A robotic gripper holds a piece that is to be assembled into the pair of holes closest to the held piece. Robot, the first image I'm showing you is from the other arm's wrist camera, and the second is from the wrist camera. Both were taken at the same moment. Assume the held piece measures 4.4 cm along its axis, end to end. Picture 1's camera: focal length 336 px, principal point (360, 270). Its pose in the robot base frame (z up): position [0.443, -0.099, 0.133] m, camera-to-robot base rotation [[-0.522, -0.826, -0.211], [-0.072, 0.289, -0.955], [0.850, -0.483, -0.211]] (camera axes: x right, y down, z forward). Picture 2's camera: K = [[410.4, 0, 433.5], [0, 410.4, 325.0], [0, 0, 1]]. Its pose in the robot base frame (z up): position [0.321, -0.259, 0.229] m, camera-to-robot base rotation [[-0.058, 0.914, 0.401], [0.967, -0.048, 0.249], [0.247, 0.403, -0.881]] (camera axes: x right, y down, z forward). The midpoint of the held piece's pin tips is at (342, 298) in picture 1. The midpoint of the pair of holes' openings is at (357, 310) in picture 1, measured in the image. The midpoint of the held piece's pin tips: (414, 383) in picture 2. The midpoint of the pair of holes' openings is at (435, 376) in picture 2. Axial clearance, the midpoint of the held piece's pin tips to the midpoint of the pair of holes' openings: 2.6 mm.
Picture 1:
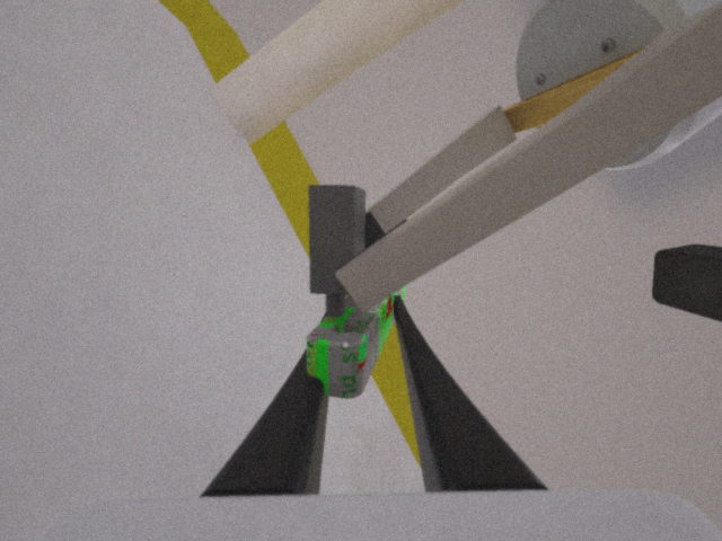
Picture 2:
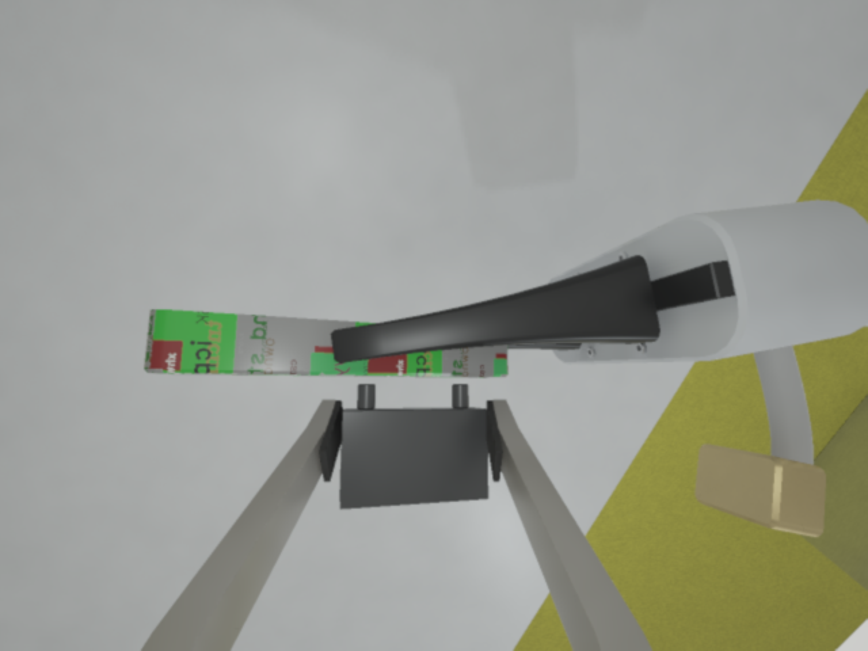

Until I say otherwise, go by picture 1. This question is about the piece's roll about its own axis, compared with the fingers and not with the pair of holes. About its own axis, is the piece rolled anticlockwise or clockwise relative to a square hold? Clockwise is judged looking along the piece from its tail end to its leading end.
Clockwise

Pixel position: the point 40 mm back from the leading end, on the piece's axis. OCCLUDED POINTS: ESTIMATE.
(343, 198)

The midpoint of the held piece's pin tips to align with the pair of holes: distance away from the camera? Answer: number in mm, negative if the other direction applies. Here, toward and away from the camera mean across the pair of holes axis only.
-7

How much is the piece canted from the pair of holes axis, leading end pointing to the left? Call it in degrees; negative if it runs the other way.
0

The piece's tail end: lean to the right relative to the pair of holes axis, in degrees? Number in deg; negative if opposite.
0

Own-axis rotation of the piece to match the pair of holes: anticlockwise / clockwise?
Clockwise

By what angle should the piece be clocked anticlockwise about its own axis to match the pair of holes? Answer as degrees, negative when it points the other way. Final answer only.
-10

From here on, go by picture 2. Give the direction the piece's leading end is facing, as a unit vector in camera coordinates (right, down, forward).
[0.00, -0.99, 0.15]

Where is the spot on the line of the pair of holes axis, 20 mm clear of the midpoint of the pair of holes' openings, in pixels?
(435, 429)

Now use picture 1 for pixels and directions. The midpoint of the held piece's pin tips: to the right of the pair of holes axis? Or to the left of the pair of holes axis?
Left

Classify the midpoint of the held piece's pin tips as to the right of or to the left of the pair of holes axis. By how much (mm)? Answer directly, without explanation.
Left, 6 mm

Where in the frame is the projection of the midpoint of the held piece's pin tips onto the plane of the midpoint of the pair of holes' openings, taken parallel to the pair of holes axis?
(342, 304)

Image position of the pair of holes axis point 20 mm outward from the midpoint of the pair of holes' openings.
(357, 260)

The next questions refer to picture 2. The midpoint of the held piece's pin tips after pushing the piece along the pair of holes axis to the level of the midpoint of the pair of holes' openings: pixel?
(414, 377)

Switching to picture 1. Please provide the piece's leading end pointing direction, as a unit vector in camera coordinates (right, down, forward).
[-0.02, 0.98, 0.21]

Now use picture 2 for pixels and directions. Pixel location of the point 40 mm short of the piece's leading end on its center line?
(413, 488)
